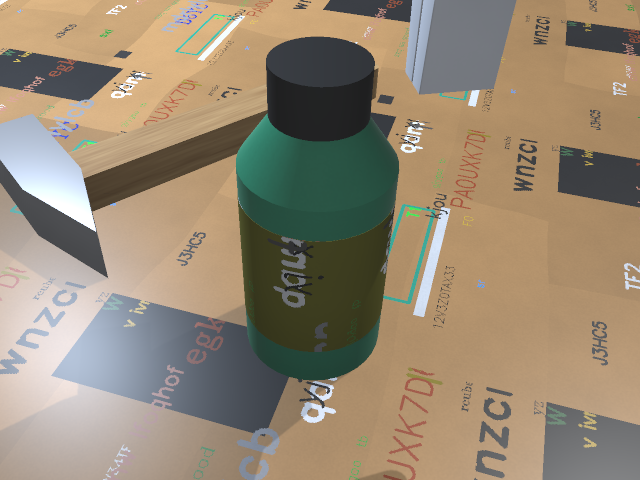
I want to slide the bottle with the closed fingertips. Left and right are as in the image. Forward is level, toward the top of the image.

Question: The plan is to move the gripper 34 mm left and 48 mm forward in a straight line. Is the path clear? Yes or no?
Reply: Yes
